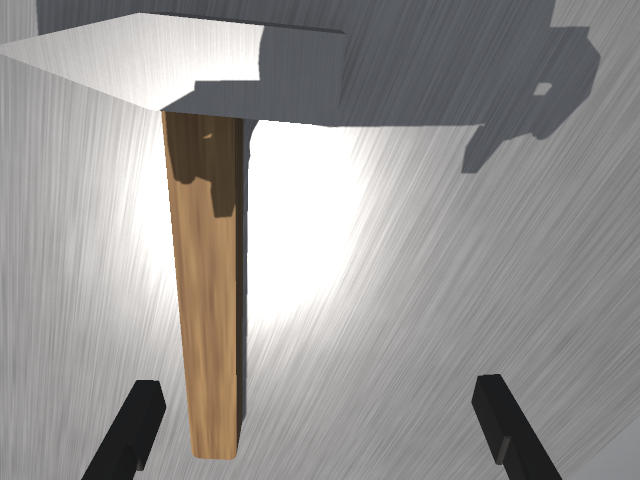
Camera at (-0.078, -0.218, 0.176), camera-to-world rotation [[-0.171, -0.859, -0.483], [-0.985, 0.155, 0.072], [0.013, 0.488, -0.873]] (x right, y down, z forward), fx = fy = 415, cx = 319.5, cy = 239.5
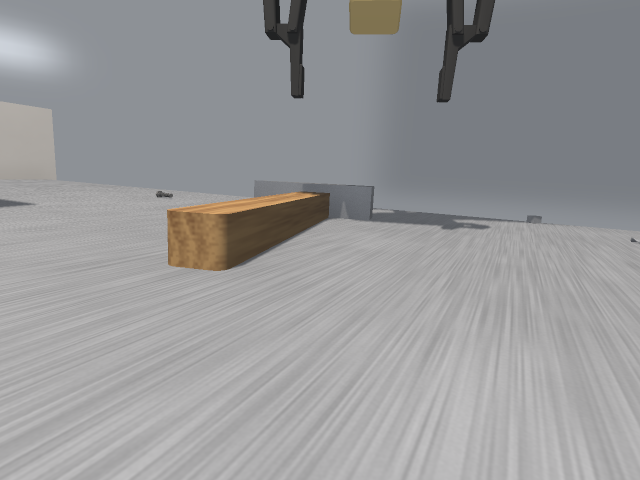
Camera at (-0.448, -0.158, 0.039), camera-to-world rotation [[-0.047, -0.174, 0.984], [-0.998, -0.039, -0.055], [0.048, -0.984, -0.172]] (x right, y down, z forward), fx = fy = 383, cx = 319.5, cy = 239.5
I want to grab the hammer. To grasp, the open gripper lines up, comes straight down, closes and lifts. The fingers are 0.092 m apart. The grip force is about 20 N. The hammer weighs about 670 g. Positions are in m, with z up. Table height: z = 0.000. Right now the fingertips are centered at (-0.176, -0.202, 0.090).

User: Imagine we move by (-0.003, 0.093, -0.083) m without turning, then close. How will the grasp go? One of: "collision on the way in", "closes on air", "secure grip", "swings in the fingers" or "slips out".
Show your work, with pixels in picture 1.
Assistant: Open fingertips: (38, 284) and (225, 282)
Their height above the table: 0.007 m
Way in: a finger hits the hammer at (224, 309).
Answer: collision on the way in
